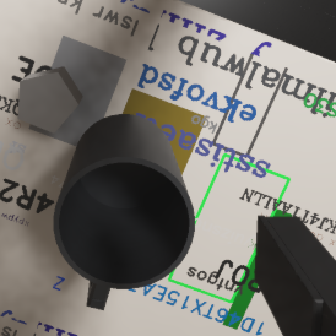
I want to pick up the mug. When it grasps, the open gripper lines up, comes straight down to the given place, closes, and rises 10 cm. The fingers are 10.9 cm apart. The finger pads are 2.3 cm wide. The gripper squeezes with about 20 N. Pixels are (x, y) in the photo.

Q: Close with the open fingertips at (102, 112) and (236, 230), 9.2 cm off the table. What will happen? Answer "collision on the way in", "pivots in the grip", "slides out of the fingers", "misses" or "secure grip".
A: slides out of the fingers
